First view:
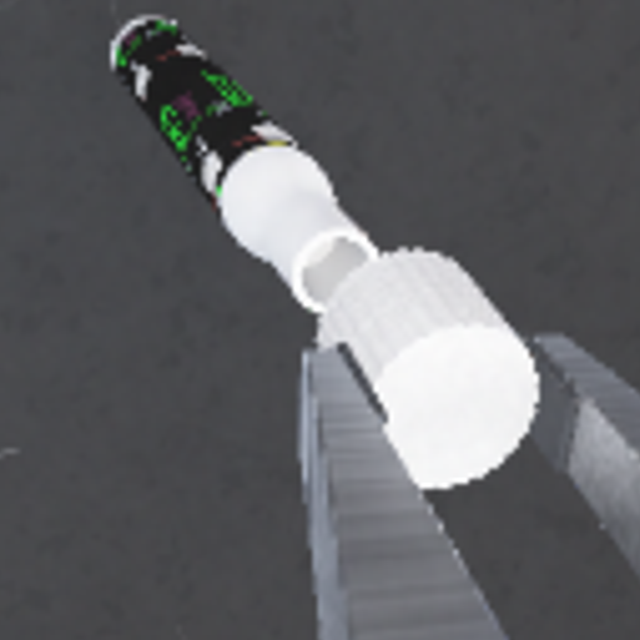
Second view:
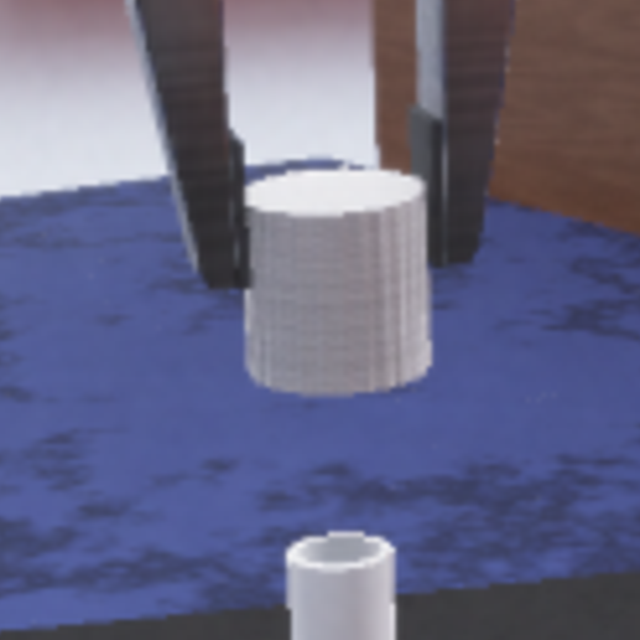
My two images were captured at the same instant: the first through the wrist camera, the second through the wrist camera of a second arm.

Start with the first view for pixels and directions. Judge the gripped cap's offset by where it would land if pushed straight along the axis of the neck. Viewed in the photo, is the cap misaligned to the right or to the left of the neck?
Right

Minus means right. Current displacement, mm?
-1.0 mm

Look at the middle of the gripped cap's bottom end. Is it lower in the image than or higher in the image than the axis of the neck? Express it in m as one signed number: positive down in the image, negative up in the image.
-0.0007

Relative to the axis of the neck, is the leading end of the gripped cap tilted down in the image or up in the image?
Up

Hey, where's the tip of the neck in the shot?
(336, 272)

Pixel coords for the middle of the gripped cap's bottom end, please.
(398, 327)

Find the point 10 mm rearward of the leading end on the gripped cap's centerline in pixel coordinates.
(428, 372)

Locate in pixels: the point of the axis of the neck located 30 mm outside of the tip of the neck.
(427, 379)

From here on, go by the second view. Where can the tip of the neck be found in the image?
(339, 550)

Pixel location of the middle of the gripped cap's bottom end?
(340, 365)

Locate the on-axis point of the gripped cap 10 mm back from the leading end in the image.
(334, 265)

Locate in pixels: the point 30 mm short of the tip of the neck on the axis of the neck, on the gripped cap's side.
(326, 248)

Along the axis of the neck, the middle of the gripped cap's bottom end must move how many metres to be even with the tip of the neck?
0.0184 m

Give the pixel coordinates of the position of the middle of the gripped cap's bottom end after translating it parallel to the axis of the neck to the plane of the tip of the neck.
(348, 546)

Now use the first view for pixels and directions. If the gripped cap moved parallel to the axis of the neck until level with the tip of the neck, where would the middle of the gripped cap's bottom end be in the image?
(345, 266)
